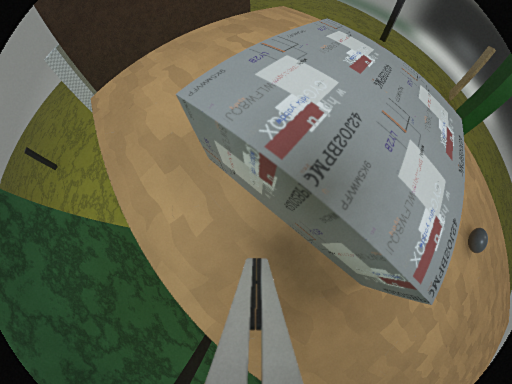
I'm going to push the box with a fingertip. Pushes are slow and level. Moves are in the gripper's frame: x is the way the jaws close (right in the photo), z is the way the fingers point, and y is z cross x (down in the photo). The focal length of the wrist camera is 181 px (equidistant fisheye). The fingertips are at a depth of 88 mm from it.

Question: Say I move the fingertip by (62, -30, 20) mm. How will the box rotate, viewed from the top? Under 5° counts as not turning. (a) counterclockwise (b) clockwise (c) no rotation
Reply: a

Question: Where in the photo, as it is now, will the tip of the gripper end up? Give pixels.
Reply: (359, 194)

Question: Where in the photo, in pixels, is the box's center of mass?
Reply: (361, 126)

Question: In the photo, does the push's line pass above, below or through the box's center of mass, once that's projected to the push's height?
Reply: Below it
